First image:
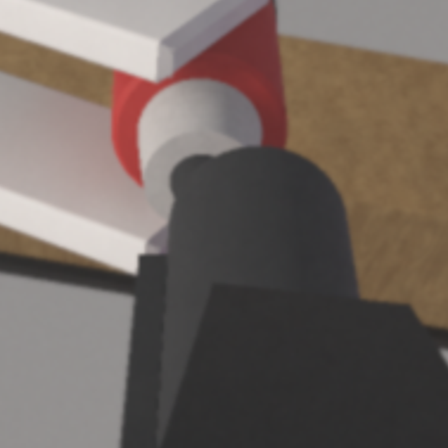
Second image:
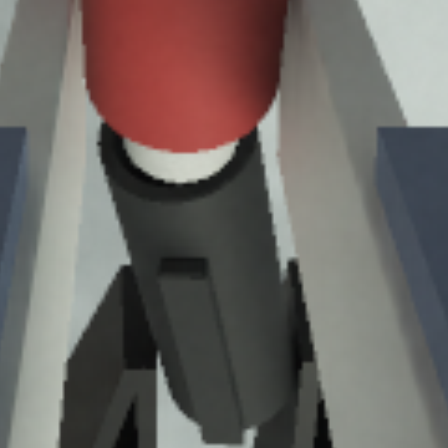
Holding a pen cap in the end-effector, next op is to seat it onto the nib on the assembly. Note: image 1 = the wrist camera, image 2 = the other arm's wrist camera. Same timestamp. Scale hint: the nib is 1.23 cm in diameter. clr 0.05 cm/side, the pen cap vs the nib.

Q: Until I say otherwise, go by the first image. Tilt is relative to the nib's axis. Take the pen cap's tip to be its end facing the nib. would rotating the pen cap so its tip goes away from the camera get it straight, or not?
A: no

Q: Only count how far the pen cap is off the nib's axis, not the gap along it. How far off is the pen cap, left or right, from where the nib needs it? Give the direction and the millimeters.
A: 5 mm right

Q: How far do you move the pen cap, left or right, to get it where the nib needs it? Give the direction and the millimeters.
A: 5 mm left

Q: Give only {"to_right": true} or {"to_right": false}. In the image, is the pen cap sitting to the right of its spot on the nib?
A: {"to_right": true}

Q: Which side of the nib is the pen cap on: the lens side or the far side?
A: the far side

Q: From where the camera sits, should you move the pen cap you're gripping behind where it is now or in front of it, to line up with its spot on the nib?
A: In front
